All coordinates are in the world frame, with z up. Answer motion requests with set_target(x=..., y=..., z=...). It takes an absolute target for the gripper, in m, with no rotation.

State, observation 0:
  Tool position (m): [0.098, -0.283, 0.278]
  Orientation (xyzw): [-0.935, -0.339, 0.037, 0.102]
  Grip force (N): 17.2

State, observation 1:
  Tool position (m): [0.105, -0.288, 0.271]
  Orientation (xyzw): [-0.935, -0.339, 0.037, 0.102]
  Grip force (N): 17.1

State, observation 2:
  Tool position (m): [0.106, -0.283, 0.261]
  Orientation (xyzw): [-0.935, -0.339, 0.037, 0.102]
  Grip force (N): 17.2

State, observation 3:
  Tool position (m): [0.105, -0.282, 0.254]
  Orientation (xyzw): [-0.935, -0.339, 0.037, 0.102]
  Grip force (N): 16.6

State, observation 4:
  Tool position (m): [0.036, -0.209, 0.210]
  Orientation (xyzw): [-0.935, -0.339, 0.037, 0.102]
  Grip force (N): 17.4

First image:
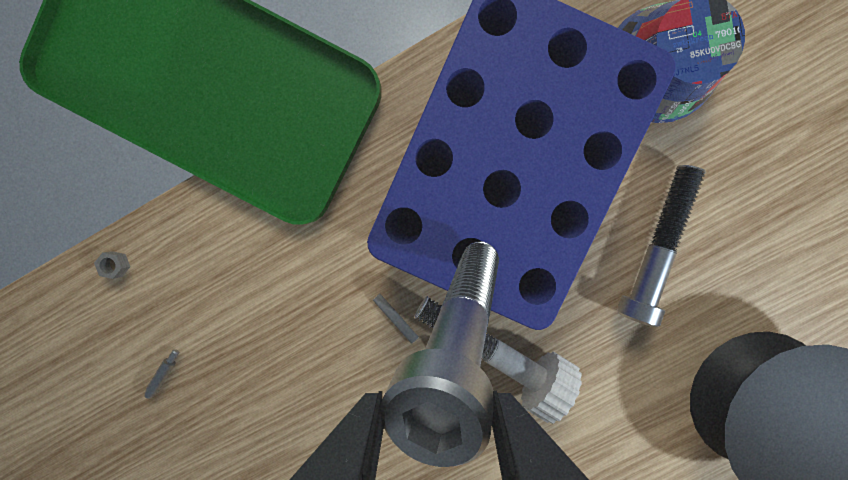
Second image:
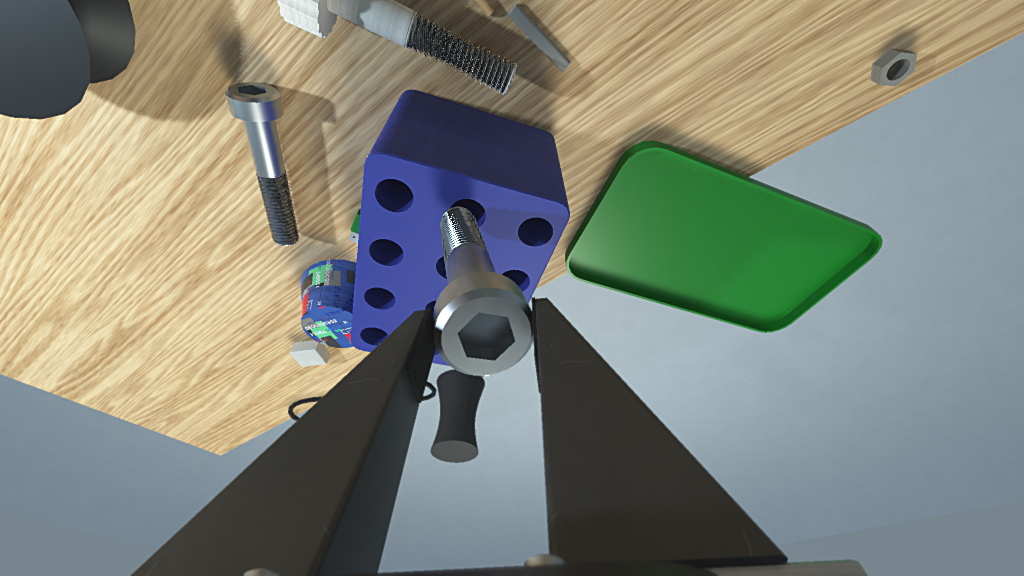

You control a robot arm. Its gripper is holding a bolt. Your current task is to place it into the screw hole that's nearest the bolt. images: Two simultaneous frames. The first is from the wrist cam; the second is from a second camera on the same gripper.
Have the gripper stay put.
set_target(x=0.036, y=-0.209, z=0.210)
